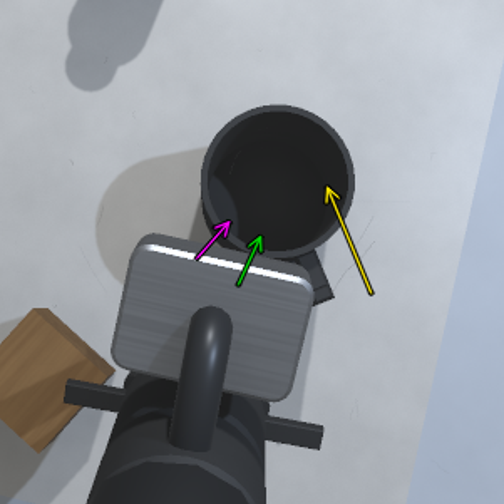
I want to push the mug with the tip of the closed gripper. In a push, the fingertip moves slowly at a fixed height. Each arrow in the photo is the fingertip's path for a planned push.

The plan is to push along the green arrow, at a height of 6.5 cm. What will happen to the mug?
It slides along with almost no turn.
